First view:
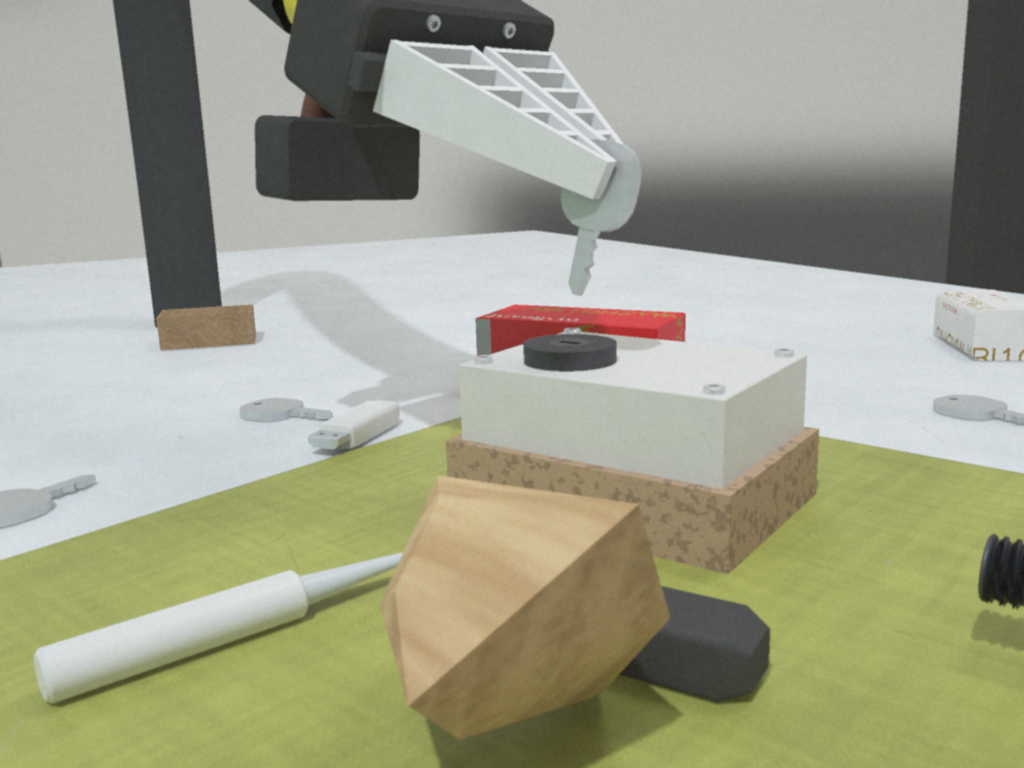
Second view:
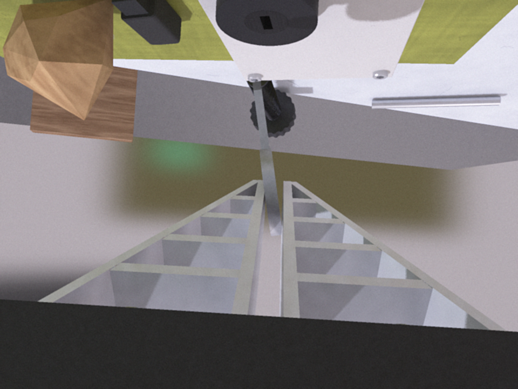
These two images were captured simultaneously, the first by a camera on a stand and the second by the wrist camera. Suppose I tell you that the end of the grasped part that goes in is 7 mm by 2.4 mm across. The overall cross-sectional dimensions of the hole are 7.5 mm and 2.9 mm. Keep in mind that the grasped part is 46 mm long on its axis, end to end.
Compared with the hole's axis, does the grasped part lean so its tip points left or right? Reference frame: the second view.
Left

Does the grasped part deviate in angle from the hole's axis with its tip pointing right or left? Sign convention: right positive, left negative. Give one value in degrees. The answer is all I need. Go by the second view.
-10

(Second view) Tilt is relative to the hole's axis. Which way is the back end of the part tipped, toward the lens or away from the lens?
Away from the lens

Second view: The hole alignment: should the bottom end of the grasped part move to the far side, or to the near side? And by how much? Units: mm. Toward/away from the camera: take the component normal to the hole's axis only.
Near side, 5.4 mm

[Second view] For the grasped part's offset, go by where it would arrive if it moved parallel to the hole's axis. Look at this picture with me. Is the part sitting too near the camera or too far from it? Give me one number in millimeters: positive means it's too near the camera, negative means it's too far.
-5.4 mm
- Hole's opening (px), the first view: [569, 342]
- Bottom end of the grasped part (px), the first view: [577, 295]
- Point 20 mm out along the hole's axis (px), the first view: [568, 279]
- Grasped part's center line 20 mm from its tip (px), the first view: [590, 230]
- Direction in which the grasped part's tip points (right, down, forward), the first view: [-0.19, 0.96, 0.20]
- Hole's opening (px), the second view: [266, 22]
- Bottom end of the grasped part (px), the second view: [256, 82]
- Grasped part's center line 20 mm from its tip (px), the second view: [265, 148]
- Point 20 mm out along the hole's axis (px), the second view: [263, 90]
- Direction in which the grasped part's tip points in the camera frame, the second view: [-0.14, -0.99, -0.06]
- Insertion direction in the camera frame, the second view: [0.05, -1.00, 0.07]
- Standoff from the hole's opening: 15.8 mm
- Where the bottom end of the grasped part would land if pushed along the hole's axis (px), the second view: [259, 31]
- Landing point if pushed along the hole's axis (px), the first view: [577, 345]

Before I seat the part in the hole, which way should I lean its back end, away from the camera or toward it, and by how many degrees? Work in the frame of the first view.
Toward the camera, by 3 degrees.

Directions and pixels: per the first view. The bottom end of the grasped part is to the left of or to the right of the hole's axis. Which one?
Right

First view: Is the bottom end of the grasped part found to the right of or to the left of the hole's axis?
Right

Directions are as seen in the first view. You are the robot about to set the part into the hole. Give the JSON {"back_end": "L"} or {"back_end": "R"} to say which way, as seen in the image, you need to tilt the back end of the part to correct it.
{"back_end": "L"}

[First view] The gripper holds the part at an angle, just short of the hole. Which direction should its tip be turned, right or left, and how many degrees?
Right, 12 degrees
